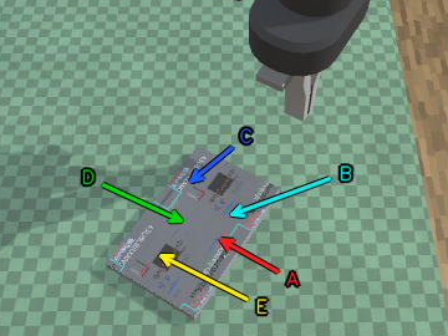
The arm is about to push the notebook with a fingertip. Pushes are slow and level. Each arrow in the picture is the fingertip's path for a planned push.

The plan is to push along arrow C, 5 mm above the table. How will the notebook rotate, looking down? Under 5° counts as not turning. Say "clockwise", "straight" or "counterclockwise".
counterclockwise
